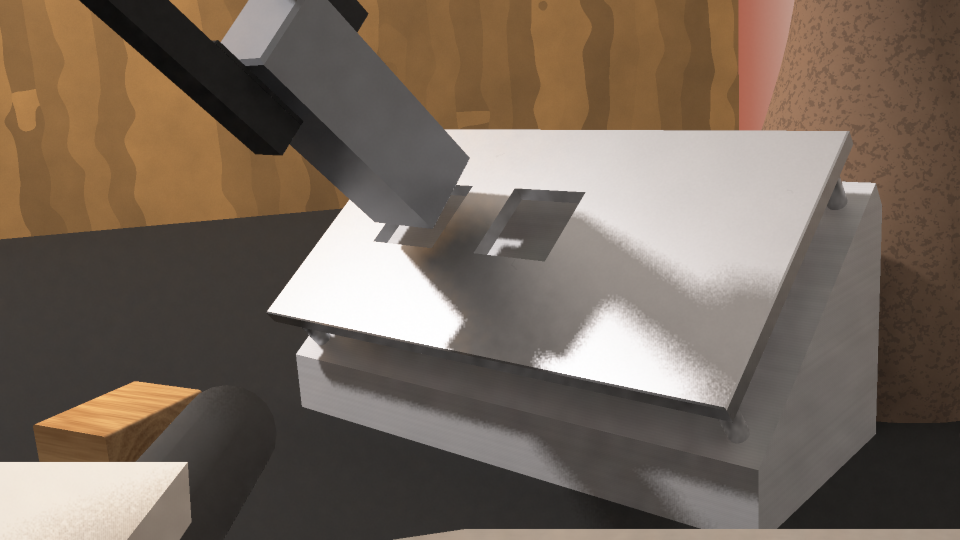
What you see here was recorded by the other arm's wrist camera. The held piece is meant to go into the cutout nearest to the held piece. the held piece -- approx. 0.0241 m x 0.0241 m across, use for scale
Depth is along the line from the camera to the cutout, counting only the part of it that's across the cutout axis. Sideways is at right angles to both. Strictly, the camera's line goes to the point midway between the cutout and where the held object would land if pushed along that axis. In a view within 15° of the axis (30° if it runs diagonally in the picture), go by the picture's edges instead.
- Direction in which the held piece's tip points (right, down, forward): [0.53, 0.52, 0.67]
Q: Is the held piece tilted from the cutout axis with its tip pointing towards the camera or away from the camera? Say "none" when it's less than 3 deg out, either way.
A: Away
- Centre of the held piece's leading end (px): (423, 192)
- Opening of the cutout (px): (422, 213)
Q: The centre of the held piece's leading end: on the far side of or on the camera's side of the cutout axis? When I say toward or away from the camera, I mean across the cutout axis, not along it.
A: Camera's side
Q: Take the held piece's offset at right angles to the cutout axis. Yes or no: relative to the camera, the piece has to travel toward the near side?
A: No
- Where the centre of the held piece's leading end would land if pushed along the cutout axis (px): (439, 215)
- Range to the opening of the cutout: 28.4 cm
